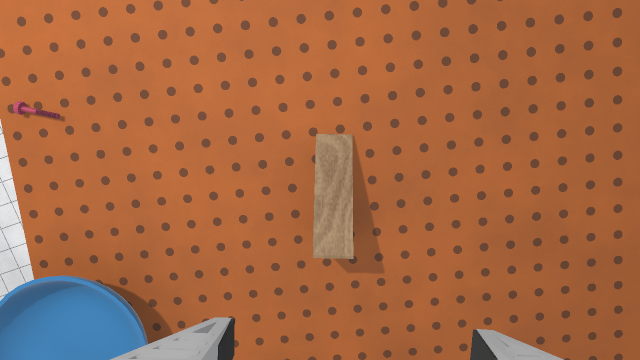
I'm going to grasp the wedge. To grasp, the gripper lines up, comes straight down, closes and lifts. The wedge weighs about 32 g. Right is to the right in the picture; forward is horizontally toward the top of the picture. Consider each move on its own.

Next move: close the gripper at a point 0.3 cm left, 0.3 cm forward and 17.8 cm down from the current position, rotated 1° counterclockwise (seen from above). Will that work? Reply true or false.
true

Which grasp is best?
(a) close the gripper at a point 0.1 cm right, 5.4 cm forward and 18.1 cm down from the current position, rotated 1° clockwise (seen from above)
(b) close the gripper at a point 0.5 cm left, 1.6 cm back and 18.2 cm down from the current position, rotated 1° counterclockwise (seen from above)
(b)

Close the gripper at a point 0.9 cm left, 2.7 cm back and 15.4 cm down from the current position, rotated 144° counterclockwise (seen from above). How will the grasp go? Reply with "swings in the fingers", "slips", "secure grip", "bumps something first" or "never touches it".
slips
